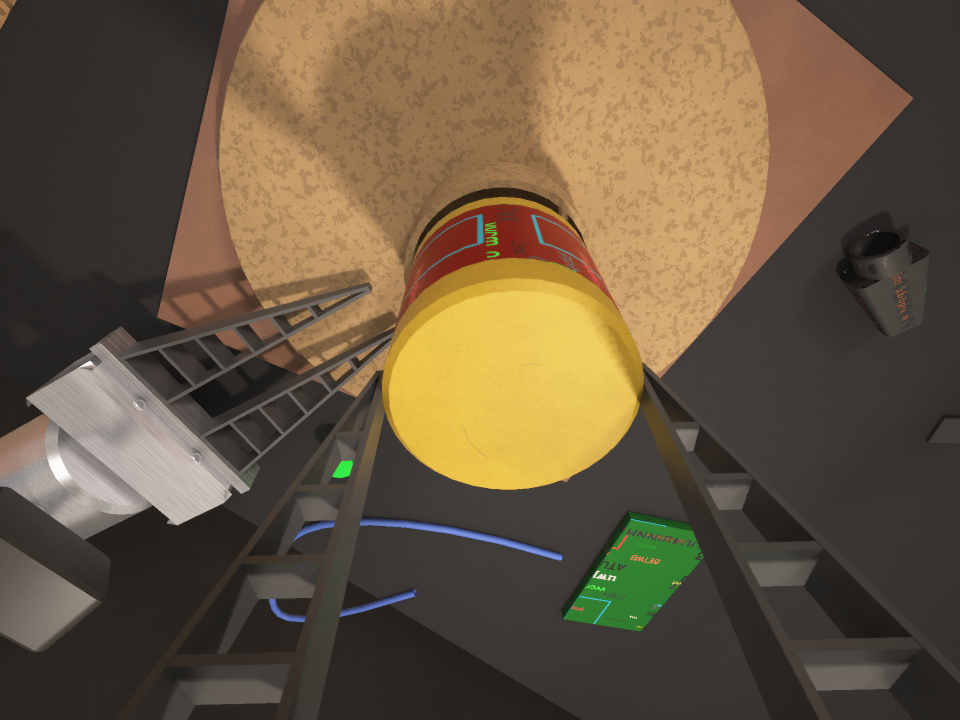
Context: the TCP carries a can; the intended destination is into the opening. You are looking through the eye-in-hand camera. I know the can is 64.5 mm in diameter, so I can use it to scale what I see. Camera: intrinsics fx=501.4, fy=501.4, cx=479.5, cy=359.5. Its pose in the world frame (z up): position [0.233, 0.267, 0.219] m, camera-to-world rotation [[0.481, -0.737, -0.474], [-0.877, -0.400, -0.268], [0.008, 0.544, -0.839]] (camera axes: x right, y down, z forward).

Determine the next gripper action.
It's lined up and straight, so guide it straight in.

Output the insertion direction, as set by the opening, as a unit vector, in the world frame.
[0.00, 0.00, -1.00]

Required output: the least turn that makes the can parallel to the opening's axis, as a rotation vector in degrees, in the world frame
[0, 0, 0]

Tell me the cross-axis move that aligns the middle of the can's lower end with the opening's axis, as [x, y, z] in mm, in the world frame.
[0.0, 0.0, 0.0]
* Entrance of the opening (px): x=500, y=278
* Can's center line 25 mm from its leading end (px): x=504, y=319
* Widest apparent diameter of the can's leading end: 169 px
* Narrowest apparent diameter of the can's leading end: 154 px
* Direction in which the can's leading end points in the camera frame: [-0.01, -0.54, 0.84]
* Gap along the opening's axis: 7 mm
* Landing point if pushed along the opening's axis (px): x=500, y=278
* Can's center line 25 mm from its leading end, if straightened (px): x=504, y=319
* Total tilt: 0°
